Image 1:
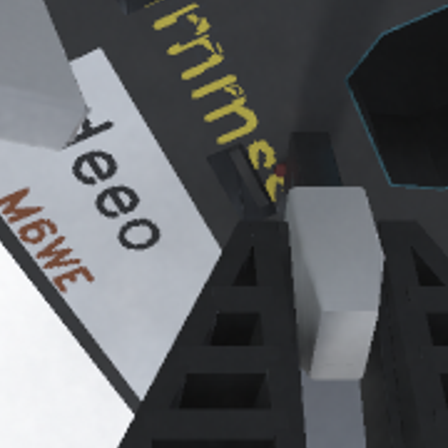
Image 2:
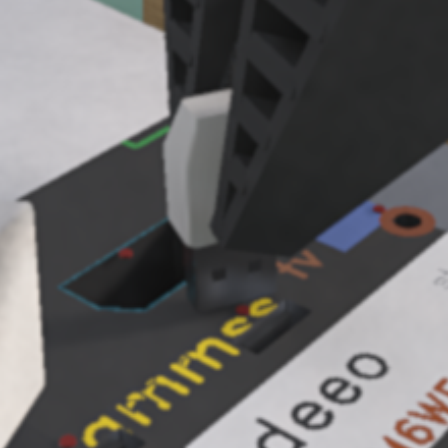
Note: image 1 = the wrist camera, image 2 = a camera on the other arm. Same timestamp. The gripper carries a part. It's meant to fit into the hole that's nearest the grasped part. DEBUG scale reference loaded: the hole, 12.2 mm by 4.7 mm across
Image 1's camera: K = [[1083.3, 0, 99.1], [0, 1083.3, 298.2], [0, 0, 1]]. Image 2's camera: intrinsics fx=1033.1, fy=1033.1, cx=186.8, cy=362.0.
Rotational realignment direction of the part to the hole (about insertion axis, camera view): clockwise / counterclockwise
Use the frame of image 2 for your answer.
counterclockwise

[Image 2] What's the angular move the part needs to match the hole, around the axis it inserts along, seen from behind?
28 degrees counterclockwise

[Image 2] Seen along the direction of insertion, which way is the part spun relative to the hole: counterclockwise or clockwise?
It's spun clockwise.

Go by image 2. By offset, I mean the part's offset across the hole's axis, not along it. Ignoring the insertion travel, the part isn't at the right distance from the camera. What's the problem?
It's too far from the camera.

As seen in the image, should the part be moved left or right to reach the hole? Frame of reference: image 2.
Right

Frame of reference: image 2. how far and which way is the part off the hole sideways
5.5 mm left
